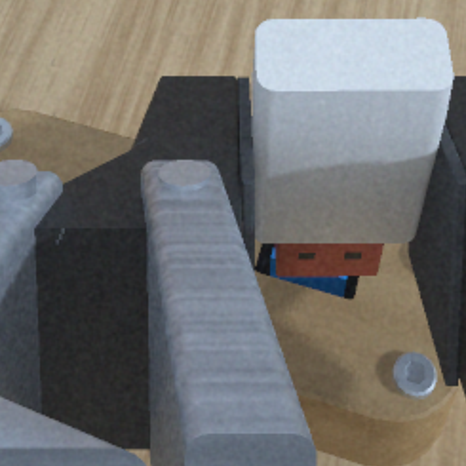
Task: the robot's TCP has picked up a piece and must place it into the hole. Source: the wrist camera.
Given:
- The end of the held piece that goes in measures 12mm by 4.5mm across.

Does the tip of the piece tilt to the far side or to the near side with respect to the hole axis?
far side

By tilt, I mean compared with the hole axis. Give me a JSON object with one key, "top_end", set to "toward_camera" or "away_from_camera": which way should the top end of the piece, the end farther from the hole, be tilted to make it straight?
{"top_end": "away_from_camera"}

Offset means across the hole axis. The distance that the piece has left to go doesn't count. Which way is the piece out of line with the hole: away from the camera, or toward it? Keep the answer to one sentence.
It is out of line toward the camera.

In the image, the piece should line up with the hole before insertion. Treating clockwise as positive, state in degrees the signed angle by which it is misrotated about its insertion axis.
-17°

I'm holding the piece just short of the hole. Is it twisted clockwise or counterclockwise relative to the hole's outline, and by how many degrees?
Counterclockwise, 17 degrees.
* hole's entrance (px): x=308, y=267
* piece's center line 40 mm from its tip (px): x=350, y=72
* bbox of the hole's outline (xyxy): [253, 234, 362, 301]
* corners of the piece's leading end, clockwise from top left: x=274, y=240, x=374, y=240, x=377, y=277, x=275, y=277
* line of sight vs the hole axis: 26 degrees
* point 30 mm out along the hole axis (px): x=323, y=134
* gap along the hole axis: 4.7 mm
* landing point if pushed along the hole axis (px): x=323, y=276
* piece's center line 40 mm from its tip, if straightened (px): x=352, y=61
